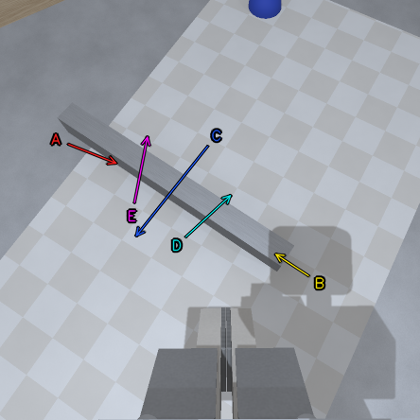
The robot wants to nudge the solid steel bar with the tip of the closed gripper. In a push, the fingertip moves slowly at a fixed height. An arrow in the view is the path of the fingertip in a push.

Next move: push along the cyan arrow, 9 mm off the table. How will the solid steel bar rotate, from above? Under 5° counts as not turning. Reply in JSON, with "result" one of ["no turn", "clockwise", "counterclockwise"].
{"result": "counterclockwise"}
